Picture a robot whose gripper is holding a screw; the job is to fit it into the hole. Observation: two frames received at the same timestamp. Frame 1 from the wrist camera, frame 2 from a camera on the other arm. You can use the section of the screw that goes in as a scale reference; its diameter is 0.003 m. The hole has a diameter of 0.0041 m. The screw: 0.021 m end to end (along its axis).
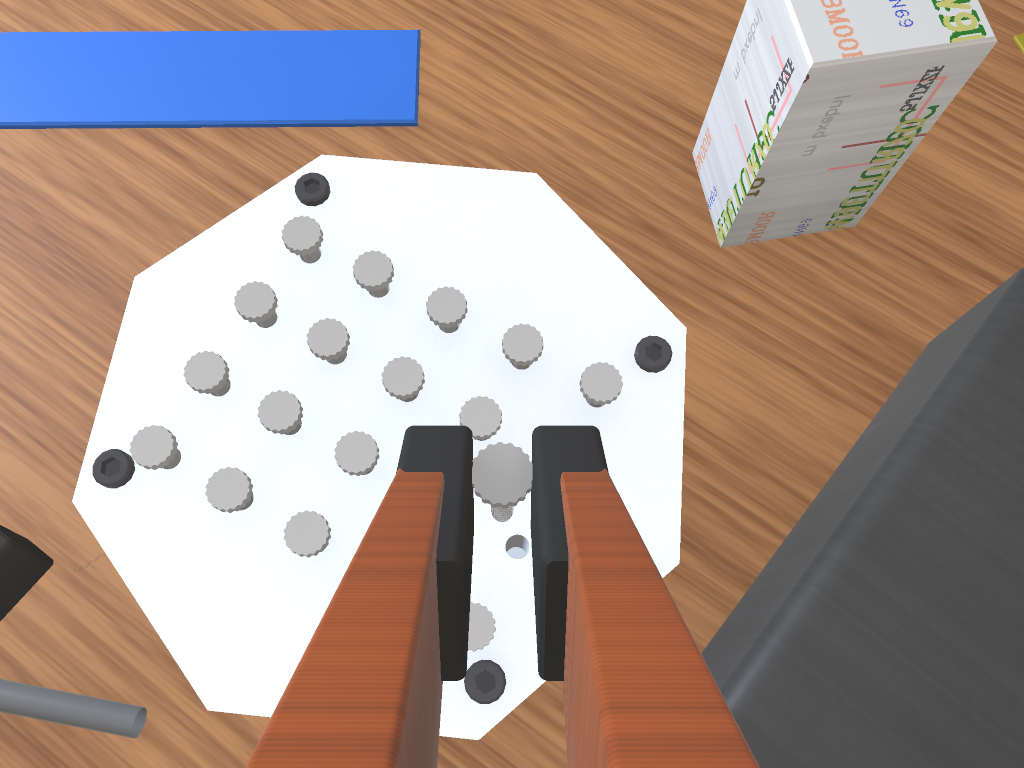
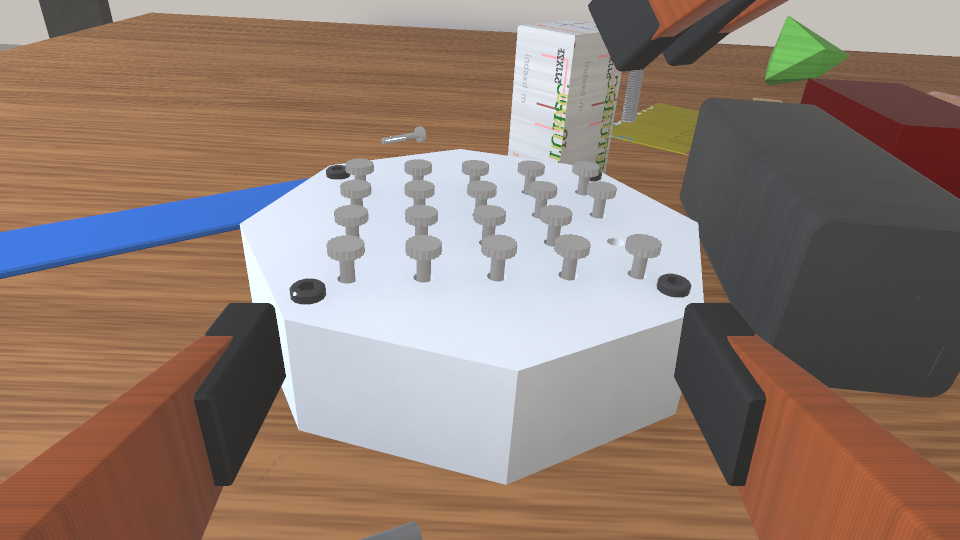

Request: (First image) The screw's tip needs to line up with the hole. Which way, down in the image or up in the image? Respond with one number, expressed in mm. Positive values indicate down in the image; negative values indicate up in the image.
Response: 0.3

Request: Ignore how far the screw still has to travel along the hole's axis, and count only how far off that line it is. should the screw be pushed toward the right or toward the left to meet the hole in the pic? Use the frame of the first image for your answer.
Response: toward the right

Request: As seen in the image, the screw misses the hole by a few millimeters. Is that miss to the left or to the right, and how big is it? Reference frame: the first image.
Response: To the left, 2.6 mm
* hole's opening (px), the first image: (517, 546)
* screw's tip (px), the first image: (502, 511)
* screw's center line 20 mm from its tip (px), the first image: (502, 475)
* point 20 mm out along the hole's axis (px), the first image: (519, 525)
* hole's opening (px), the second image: (615, 242)
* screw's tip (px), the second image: (628, 120)
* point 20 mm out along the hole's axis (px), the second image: (630, 160)
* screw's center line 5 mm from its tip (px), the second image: (632, 96)
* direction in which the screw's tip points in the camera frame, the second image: [-0.05, 0.87, 0.49]
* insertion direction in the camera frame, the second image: [-0.05, 0.87, 0.49]
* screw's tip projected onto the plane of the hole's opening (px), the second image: (606, 244)
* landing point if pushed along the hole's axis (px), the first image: (502, 544)
